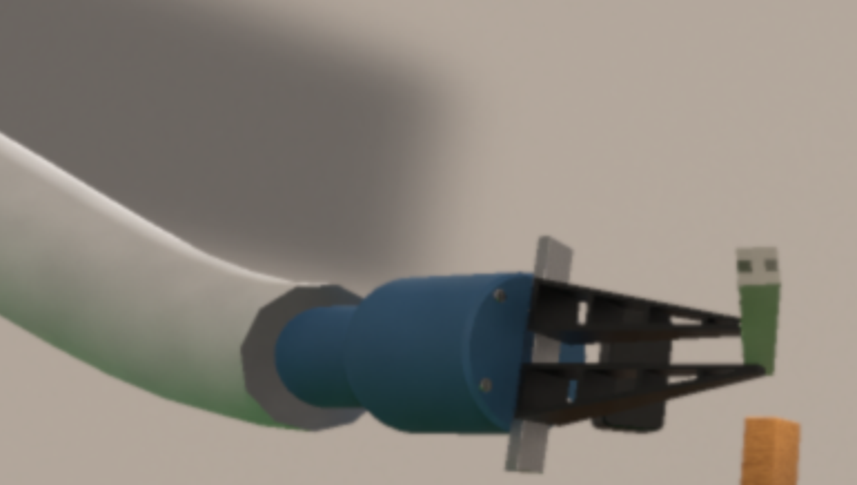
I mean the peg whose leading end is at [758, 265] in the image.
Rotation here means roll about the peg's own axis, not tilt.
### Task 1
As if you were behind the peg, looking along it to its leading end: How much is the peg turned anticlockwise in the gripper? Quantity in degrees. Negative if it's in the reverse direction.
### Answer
-9

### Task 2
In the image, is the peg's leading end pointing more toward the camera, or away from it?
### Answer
toward

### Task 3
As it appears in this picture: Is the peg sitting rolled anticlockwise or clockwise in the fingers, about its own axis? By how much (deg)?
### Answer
anticlockwise, 9°

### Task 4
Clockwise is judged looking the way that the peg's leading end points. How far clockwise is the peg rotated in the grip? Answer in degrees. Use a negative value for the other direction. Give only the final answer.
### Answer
9
